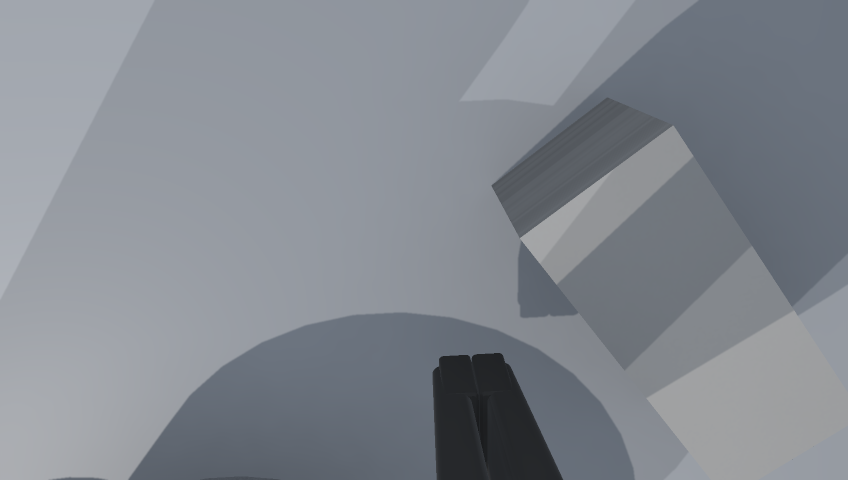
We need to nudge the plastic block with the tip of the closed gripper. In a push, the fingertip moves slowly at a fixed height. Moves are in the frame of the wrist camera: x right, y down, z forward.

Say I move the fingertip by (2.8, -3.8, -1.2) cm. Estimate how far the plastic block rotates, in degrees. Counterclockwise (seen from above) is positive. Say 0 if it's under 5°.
-38

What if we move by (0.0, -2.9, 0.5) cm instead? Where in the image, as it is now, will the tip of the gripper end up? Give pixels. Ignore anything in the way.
(471, 254)
